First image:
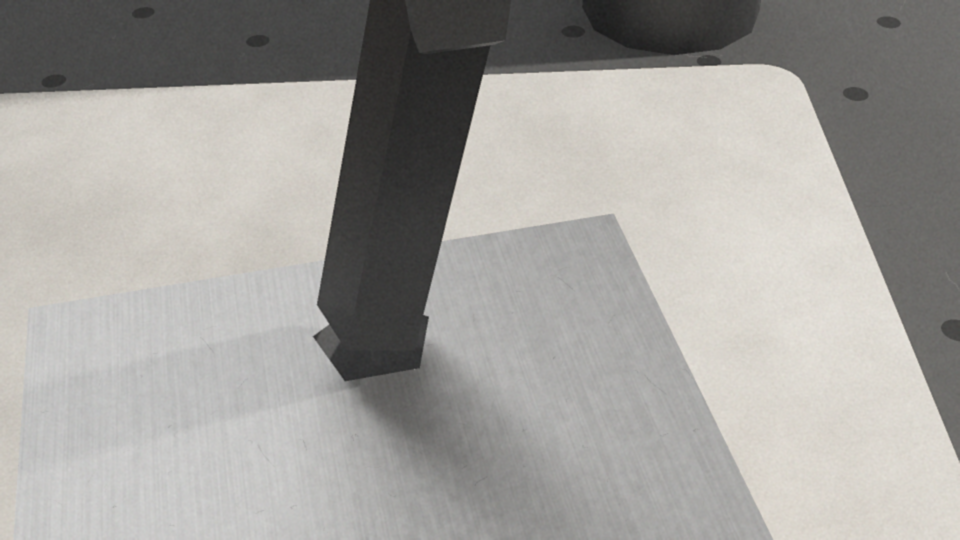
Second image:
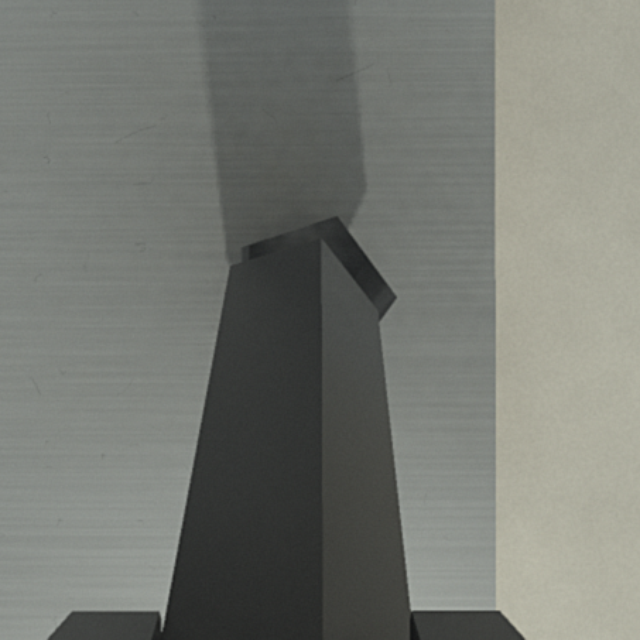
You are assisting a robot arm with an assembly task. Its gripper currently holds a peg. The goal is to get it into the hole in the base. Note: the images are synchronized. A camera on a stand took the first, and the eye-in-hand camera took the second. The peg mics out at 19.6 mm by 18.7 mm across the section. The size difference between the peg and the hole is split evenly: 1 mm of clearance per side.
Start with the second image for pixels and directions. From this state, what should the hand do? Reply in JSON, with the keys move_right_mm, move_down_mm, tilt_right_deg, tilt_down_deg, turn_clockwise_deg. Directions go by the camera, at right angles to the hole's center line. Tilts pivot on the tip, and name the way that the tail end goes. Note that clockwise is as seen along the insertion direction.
{"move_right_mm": 2.0, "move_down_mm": -0.1, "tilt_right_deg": 2, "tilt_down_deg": -13, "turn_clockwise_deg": 0}
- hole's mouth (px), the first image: [374, 339]
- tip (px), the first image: [373, 317]
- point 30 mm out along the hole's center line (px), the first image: [360, 211]
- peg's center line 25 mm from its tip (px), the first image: [396, 208]
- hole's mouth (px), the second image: [311, 297]
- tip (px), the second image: [296, 310]
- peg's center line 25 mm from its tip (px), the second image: [292, 412]
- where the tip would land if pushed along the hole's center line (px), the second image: [295, 298]
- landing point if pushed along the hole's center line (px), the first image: [376, 346]
